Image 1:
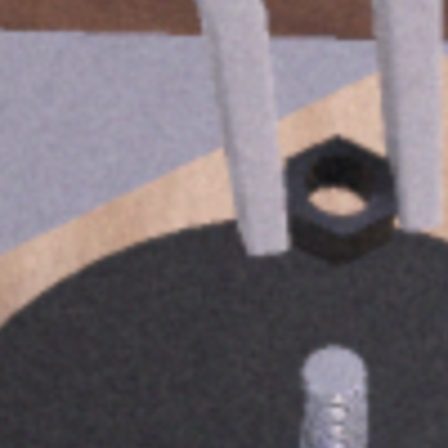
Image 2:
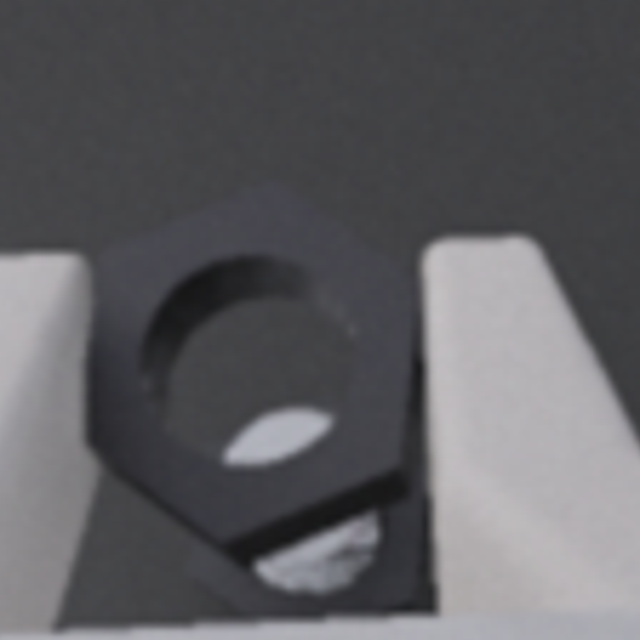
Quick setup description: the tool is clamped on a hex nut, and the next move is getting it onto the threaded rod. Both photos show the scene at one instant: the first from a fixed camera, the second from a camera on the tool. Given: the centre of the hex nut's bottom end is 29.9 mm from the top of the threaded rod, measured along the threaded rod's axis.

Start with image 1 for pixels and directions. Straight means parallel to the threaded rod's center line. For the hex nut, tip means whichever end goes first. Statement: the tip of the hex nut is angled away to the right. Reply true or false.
false
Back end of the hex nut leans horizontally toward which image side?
Right
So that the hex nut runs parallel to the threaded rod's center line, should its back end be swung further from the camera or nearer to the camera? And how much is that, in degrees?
Further, 4°
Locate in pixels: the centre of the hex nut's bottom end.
(335, 218)
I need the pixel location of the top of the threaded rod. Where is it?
(334, 370)
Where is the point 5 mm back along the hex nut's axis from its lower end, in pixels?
(338, 193)
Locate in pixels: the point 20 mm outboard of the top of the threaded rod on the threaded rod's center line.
(334, 269)
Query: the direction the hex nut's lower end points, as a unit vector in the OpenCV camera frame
[-0.08, 0.54, 0.84]
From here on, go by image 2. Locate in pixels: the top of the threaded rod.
(297, 483)
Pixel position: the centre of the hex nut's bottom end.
(269, 396)
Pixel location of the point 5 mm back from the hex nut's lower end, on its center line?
(253, 368)
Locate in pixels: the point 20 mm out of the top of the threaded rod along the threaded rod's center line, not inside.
(280, 431)
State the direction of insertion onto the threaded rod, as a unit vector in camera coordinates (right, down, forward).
[-0.05, 0.23, 0.97]
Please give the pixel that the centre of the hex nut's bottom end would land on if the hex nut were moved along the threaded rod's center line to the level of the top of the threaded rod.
(297, 482)
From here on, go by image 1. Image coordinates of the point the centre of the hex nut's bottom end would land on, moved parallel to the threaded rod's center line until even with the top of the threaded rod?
(334, 371)
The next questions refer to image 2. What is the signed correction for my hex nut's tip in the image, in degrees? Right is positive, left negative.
-4°
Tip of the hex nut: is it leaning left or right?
Right.
